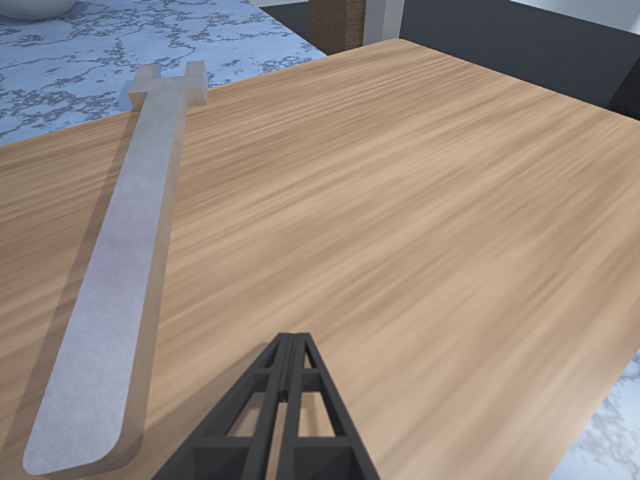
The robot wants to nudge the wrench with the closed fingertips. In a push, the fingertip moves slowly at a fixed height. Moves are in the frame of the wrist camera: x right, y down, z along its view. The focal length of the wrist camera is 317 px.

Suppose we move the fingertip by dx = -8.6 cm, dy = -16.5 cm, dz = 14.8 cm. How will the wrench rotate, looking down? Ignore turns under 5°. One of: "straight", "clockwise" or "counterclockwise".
straight
